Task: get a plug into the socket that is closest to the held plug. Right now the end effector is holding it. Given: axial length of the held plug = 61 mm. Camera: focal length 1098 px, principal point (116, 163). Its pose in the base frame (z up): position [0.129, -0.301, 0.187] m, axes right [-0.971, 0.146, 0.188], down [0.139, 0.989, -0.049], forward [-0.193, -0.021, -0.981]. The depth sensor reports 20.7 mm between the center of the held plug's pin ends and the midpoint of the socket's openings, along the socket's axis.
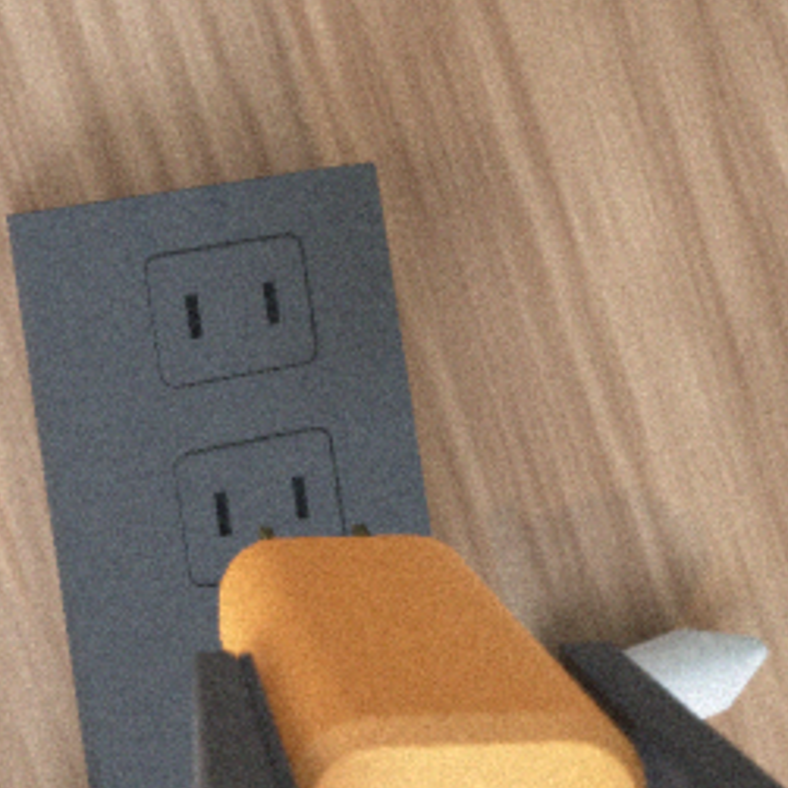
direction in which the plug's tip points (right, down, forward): [-0.04, -0.03, 1.00]
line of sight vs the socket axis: 23°
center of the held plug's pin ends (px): (310, 546)

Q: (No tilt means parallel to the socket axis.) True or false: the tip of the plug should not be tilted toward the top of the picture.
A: True

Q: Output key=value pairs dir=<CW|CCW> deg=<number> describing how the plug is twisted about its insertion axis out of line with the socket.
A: dir=CW deg=8

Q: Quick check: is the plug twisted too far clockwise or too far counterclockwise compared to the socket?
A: clockwise
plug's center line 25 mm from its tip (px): (358, 629)

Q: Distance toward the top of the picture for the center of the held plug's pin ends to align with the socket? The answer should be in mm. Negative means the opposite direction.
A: 0.2

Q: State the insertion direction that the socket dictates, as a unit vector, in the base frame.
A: [0.00, 0.00, -1.00]
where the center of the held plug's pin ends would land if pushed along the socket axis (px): (262, 507)
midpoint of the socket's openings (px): (262, 505)
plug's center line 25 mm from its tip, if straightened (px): (390, 610)

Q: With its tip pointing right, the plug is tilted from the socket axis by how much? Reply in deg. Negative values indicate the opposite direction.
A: 8
